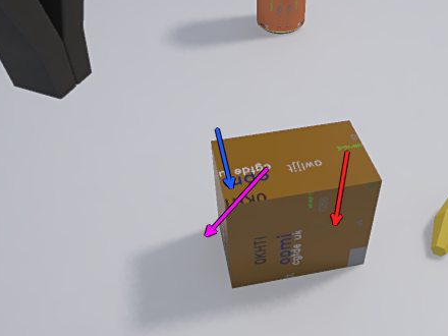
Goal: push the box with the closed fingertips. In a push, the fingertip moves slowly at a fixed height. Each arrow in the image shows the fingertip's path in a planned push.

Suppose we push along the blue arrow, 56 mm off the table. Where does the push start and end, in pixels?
From (217, 129) to (231, 187)

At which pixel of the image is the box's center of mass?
(290, 205)

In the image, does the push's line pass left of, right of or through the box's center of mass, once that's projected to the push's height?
Left of it

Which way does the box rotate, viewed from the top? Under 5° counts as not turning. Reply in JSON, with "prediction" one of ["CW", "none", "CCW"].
{"prediction": "CCW"}
